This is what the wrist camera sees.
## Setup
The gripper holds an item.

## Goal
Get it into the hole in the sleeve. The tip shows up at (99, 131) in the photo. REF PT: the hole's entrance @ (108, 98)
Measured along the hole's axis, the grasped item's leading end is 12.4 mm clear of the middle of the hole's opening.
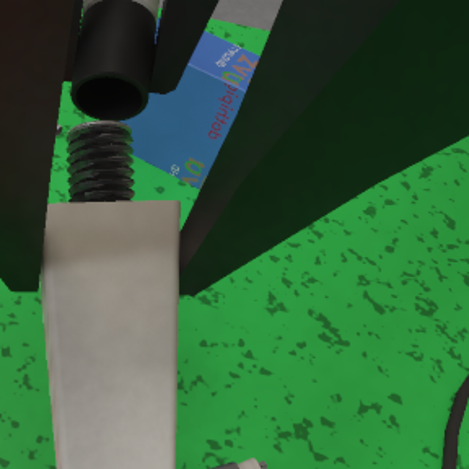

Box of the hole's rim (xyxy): [75, 76, 142, 119]
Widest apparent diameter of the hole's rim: 67 px
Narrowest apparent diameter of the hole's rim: 42 px
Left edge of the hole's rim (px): (75, 95)
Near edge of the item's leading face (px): (101, 120)
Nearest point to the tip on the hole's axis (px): (103, 142)
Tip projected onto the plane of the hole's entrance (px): (104, 87)
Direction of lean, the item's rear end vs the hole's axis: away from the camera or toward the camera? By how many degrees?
Away, 14°
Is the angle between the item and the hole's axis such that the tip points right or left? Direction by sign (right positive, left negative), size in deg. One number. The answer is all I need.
-10
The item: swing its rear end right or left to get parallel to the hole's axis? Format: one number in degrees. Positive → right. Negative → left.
-10
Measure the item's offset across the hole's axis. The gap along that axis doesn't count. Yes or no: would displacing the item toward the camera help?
No
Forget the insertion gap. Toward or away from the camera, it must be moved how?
Away from the camera
